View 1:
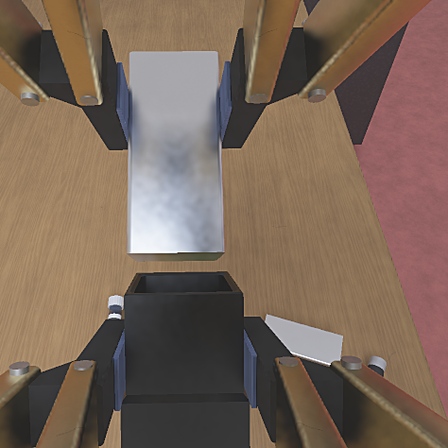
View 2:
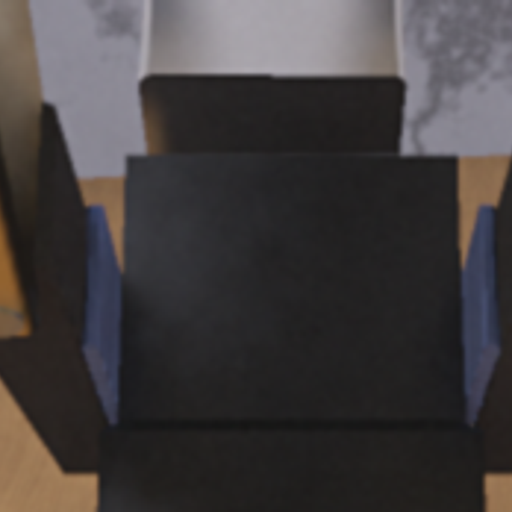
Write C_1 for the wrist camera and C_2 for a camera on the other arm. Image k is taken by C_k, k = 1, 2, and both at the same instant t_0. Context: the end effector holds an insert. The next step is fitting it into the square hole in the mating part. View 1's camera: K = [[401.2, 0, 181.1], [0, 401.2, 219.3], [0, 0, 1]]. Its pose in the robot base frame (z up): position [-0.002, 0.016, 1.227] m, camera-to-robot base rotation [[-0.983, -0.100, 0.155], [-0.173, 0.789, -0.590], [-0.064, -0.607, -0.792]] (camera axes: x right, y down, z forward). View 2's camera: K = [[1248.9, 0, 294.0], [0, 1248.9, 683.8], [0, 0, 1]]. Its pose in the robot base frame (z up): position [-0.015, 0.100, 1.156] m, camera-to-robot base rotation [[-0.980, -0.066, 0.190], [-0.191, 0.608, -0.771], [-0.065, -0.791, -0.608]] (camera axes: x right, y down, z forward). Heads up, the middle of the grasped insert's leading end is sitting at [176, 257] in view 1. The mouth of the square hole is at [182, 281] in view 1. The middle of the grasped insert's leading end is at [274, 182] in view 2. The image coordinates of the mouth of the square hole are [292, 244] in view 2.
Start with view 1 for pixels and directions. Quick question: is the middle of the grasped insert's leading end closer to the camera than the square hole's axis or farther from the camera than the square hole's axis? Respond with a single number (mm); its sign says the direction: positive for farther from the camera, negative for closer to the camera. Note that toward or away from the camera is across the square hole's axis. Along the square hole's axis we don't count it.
-0.1
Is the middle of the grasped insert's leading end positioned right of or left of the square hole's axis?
Left
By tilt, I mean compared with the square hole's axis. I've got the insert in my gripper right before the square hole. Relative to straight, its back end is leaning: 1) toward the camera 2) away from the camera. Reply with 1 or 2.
2
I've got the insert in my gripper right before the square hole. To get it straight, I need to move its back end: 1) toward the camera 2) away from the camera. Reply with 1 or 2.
1
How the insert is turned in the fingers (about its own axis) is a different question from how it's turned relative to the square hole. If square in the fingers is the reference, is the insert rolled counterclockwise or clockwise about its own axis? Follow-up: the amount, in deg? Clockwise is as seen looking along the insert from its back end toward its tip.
0°
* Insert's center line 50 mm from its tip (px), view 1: [174, 119]
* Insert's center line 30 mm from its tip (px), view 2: [276, 17]
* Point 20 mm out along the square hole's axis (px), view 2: [292, 97]
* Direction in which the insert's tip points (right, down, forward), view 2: [0.00, 0.90, -0.43]
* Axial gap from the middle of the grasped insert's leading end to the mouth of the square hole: 8.2 mm
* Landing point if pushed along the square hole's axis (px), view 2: [273, 243]
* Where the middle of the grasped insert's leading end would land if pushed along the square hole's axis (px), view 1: [176, 281]
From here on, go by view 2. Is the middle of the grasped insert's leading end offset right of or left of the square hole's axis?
Left
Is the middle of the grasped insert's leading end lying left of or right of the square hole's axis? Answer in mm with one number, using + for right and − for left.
-2.2
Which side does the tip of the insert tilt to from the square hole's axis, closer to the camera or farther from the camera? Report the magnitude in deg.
Closer, 14°
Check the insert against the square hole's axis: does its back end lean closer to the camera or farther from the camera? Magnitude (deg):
Farther, 14°
